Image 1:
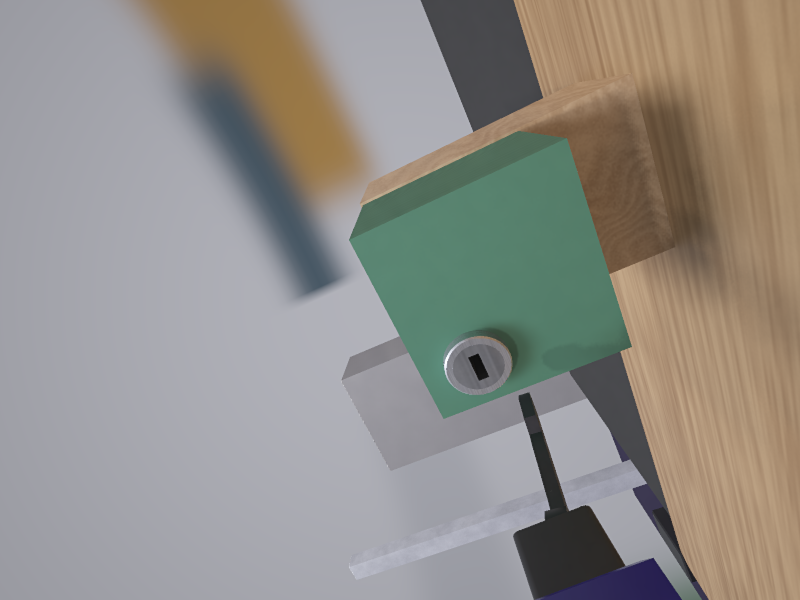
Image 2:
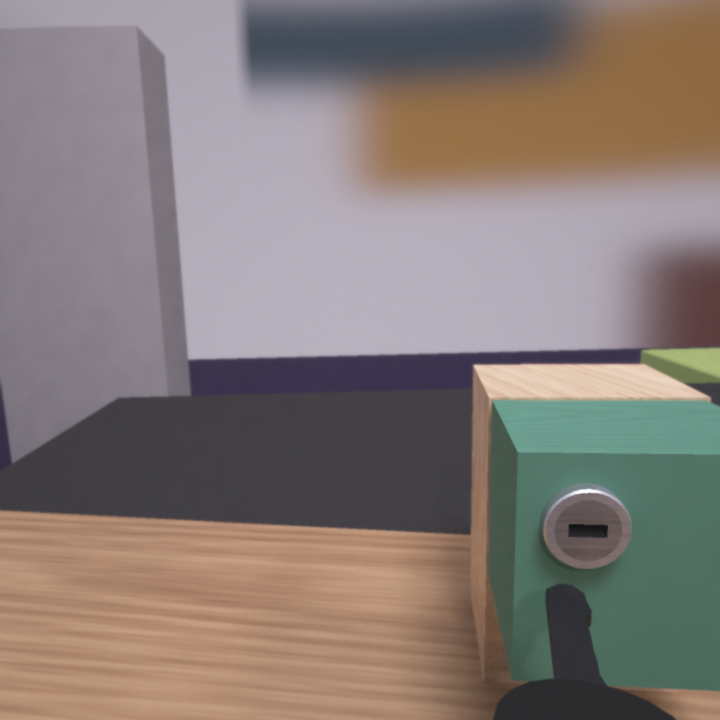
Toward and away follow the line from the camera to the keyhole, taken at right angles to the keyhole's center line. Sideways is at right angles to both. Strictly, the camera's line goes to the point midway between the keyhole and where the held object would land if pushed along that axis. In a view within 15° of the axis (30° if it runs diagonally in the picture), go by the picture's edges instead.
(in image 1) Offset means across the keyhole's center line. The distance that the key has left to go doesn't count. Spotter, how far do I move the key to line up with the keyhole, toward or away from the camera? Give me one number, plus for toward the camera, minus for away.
+6 mm
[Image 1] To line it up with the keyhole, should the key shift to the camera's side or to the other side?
the camera's side
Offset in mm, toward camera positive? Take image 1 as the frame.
-6 mm
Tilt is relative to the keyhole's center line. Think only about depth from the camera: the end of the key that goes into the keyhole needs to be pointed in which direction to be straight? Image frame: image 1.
Away from the camera
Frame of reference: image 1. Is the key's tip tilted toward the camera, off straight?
Yes.
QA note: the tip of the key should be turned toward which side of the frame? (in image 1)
Left
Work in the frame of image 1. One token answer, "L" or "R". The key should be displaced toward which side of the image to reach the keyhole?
L
